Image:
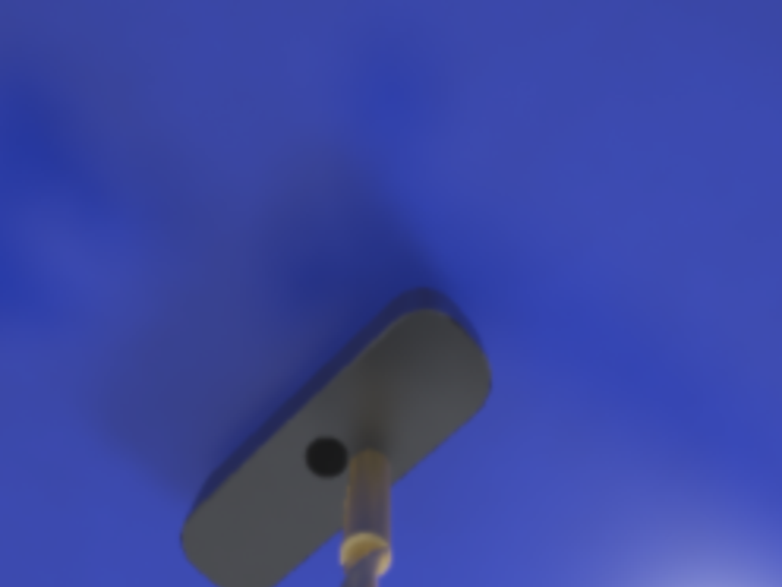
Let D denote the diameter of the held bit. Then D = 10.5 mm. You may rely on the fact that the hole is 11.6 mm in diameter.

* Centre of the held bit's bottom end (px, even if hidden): (370, 468)
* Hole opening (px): (326, 457)
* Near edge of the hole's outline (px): (329, 436)
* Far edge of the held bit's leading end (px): (368, 483)
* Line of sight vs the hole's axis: 21.1°
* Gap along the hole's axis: 5.6 mm
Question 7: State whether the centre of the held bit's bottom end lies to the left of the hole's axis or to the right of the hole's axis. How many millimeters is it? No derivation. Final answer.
Right, 11.4 mm
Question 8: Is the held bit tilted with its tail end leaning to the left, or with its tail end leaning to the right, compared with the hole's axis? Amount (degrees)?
Right, 0.1°
